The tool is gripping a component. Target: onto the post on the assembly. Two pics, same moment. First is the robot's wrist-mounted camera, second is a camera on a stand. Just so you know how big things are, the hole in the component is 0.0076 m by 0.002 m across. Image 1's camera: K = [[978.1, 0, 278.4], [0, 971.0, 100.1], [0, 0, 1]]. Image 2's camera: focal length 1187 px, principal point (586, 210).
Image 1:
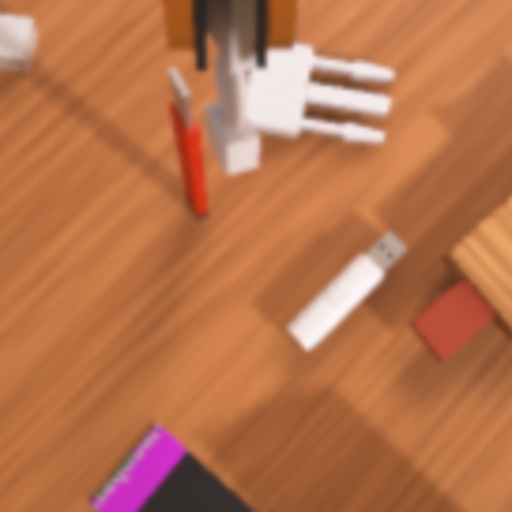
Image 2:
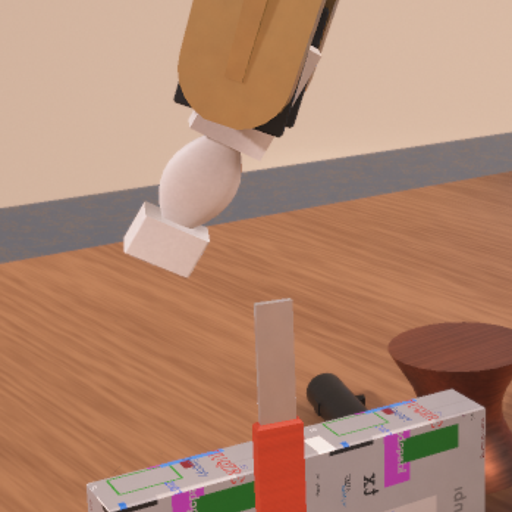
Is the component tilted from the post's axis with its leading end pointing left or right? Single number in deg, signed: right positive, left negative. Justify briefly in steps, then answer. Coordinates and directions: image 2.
Leading end at (155, 259)
20 mm back along its center line: (209, 166)
If it were straight, that would be at (148, 149)
The difference has a component of 60.1 px right
At about 5.97 px/mm, that's 60.1 / 5.97 = 10.1 mm
Its top leans asin(10.1 / 20) = 30° that way, so its leading end points left
=> -30

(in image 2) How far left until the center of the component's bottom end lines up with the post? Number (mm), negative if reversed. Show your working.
Leading end at (155, 259), post at (273, 301)
Gap along the axis ≈ 11.3 mm
Pushed straight on, it lands at (159, 319)
Its miss has a component of 114.6 px left
Scale that way ≈ 5.6 px/mm
Offset = 114.6 / 5.6 = 20.5 mm
=> -20.5

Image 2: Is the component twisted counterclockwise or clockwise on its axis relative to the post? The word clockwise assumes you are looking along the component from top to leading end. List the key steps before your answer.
Across its leading end, its midline runs from (123, 245) to (187, 272)
Matched to the post, that would run from (123, 247) to (186, 269)
So it's rolled about 8° clockwise
=> clockwise

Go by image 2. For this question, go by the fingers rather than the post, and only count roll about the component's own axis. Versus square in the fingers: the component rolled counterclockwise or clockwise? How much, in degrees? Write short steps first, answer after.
Across its leading end, its midline runs from (123, 245) to (187, 272)
Square in the fingers, that would run from (125, 241) to (185, 276)
So it's rolled about 20° counterclockwise
=> counterclockwise, 20°

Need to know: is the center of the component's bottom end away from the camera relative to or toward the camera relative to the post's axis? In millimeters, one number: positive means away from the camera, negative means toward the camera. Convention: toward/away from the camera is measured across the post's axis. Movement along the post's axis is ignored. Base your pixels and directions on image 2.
-5.8

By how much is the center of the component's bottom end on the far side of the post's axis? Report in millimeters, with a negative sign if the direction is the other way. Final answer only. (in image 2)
-5.8
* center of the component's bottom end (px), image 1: (232, 151)
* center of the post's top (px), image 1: (179, 81)
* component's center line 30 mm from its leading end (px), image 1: (230, 28)
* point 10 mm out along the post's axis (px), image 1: (176, 66)
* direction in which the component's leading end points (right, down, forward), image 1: [-0.02, 0.75, 0.66]
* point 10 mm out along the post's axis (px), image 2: (271, 251)
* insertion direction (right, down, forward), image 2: [-0.03, 0.97, 0.23]
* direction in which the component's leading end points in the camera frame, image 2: [-0.54, 0.83, 0.17]
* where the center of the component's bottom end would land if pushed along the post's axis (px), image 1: (231, 165)

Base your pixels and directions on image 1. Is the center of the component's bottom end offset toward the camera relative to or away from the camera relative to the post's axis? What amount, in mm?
toward, 19.0 mm
